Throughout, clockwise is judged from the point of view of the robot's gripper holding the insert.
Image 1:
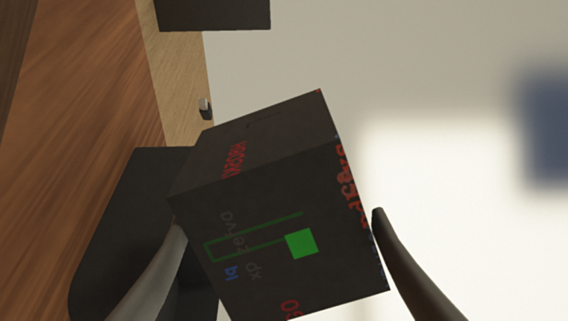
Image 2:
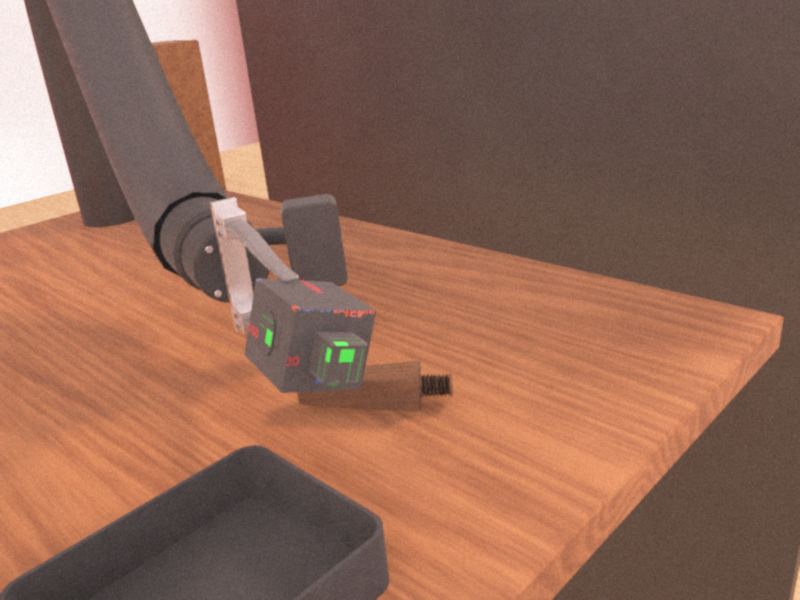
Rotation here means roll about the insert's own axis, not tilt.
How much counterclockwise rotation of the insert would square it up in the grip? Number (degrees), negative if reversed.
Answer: -19

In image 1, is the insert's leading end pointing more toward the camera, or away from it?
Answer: away

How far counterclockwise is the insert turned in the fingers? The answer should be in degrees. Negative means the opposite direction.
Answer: 19

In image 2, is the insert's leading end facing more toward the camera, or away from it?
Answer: toward
